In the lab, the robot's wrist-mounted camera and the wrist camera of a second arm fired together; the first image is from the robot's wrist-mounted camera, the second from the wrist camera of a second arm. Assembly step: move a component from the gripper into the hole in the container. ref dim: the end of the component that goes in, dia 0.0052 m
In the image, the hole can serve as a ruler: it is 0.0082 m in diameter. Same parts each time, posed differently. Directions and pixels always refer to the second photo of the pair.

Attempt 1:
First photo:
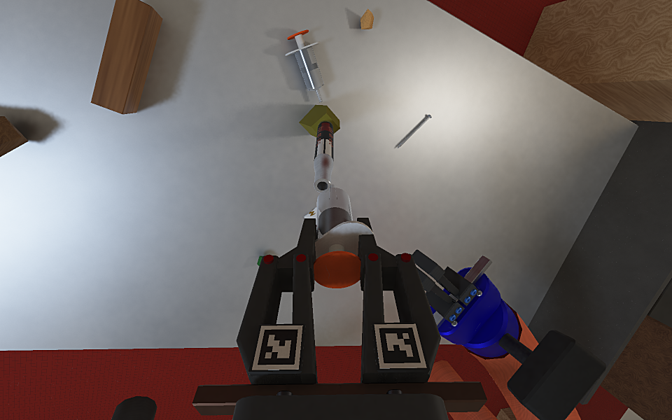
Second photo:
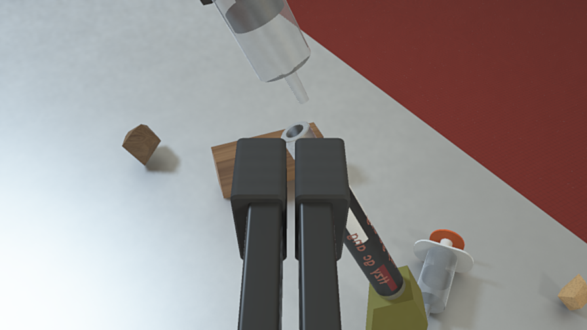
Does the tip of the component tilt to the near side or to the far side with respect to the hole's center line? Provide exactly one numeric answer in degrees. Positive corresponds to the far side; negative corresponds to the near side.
2
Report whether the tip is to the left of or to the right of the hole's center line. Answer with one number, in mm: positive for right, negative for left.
9.7
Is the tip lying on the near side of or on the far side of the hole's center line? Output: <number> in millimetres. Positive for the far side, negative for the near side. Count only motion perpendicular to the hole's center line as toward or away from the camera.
-3.1
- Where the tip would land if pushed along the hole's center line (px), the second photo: (316, 122)

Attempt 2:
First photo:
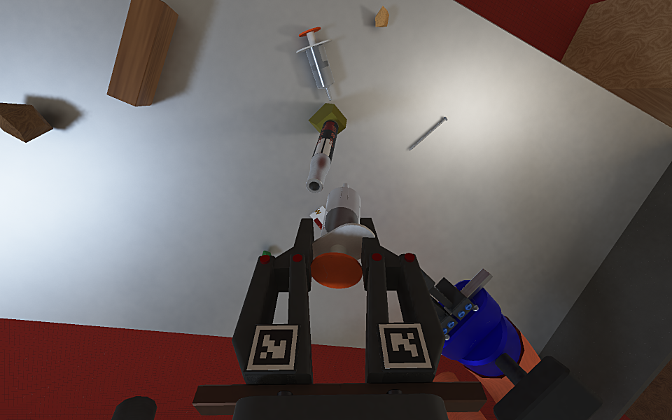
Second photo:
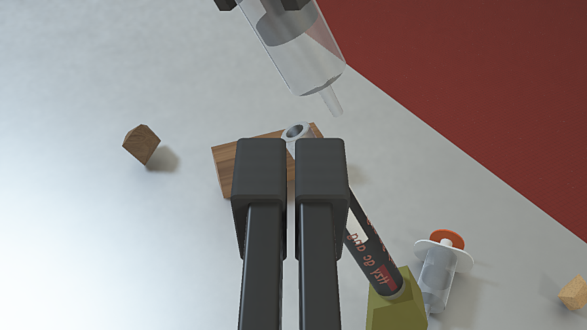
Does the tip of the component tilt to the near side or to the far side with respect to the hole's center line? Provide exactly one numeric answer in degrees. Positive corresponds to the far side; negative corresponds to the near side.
1
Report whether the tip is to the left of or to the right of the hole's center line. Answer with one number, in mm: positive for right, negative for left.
18.4
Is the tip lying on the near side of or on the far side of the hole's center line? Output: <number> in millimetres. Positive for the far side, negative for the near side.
-16.7
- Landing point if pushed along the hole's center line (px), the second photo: (345, 126)
